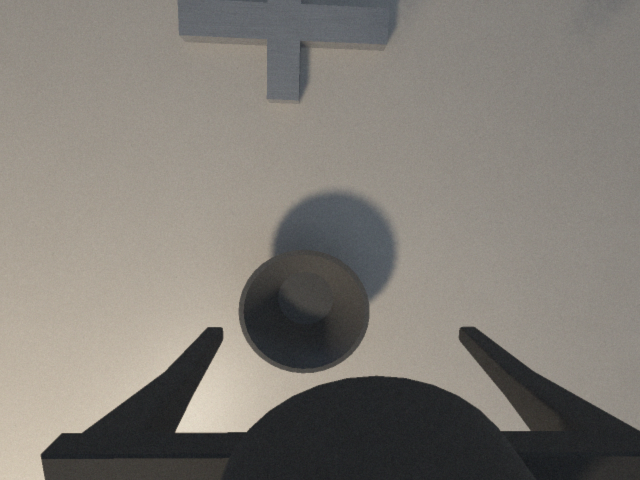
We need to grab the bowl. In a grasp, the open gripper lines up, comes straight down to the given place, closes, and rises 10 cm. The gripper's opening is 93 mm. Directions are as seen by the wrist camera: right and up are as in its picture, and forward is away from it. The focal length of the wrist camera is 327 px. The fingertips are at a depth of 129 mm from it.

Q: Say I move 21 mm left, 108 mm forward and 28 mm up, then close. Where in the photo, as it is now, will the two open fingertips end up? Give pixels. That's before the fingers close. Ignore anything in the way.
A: (239, 251) and (367, 252)

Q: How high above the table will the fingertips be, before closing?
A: 11 mm

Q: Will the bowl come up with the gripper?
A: No.
